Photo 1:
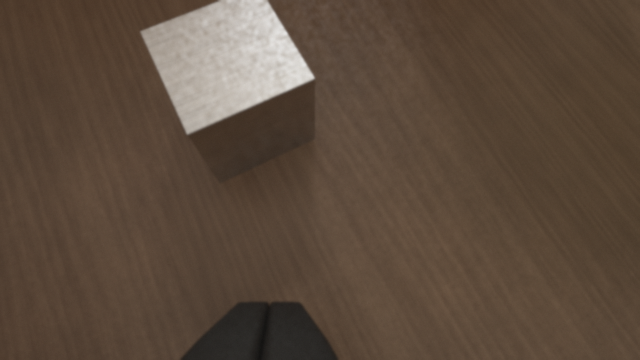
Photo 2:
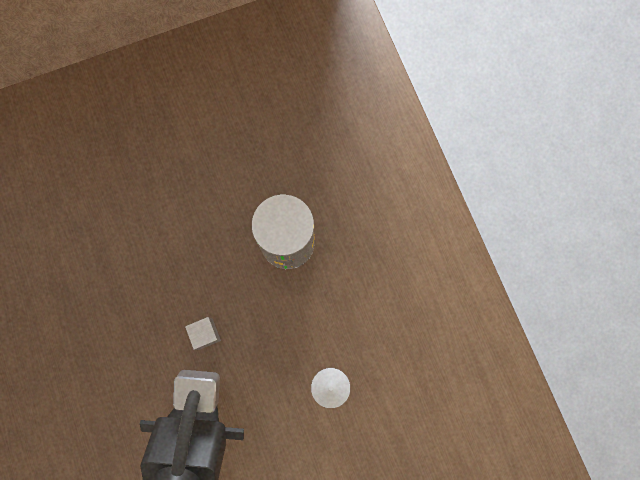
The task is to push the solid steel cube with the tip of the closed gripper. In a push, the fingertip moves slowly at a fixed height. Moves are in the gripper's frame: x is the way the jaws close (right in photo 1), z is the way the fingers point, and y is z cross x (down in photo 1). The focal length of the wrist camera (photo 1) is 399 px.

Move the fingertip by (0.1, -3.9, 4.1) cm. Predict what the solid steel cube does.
It slides, and turns counterclockwise by about 20° (seen from above).

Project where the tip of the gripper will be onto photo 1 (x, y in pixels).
(282, 89)

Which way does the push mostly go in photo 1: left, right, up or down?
up

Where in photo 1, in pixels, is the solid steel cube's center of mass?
(237, 91)

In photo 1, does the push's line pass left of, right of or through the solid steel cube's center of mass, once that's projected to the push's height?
Right of it

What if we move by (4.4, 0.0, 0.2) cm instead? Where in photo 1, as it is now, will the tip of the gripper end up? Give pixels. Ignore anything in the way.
(467, 304)

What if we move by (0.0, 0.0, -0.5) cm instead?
(268, 328)

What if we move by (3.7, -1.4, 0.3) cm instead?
(442, 249)
